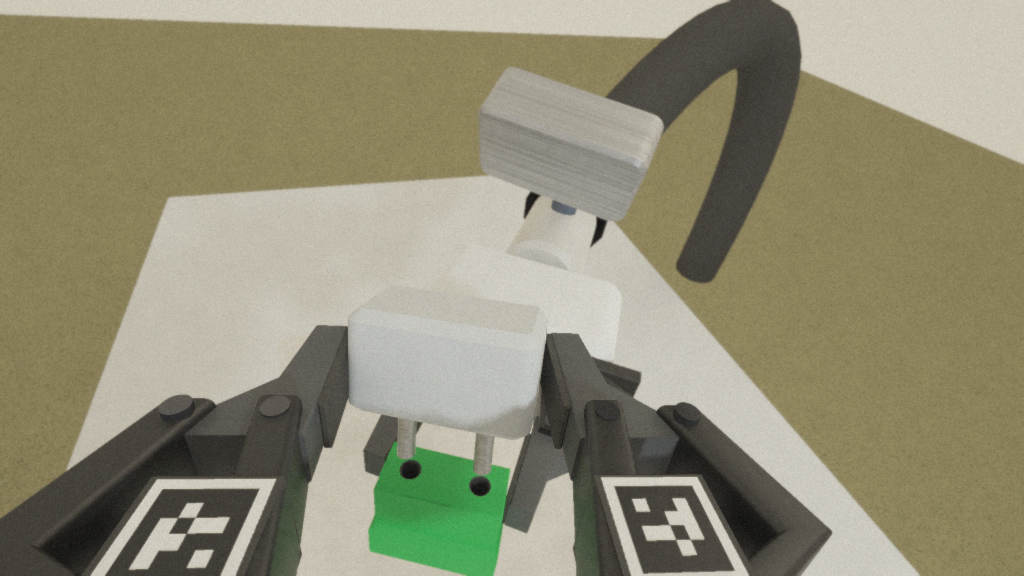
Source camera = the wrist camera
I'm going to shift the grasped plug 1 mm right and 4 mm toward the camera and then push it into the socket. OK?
No. That move goes the wrong way. Tilt the grasped plug's rear end 18° toward the camera, pivoting on its leading end. Turn it 3° counterclockwise, as seen from its rear end. Move the grasped plug 1 mm right and 4 mm away from the camera. Then slide it straight in.
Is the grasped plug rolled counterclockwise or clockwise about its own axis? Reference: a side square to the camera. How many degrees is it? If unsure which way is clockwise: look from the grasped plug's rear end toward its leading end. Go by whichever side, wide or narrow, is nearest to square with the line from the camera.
clockwise, 15°
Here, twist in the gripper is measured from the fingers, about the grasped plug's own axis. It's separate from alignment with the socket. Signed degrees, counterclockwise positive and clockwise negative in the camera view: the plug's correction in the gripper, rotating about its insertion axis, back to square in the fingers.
16°
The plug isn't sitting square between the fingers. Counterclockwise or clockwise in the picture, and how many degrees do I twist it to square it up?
Counterclockwise, 16°
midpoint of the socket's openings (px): (445, 477)
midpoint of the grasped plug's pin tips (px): (443, 462)
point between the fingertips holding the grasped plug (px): (450, 349)
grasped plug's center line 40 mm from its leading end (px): (454, 307)
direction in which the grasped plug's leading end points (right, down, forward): [-0.10, 0.95, 0.29]
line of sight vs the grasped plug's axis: 51°
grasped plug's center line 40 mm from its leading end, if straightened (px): (456, 339)
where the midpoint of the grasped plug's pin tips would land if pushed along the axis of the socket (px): (440, 491)
